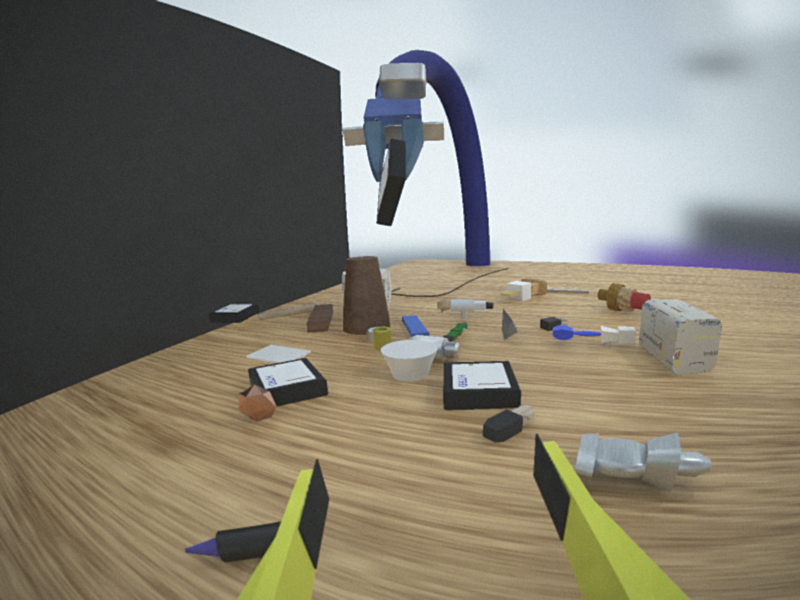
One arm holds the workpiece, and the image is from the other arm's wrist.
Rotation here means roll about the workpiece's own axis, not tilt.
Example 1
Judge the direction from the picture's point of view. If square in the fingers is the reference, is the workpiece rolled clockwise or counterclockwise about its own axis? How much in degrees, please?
clockwise, 17.4°
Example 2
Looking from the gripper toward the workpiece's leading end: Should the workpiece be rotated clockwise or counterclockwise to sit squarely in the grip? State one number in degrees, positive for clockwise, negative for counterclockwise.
17.4
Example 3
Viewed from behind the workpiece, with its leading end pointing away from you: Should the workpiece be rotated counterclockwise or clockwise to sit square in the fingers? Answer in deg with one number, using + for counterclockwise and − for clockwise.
-17.4
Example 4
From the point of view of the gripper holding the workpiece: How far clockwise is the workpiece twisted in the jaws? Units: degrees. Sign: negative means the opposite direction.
-17.4
